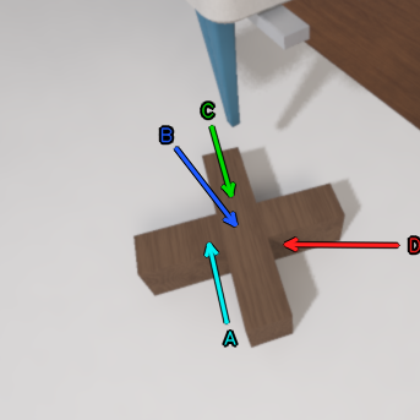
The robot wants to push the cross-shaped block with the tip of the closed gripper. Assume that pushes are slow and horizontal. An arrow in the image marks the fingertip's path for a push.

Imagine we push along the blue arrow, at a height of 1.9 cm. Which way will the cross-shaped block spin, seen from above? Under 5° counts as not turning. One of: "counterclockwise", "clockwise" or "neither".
clockwise
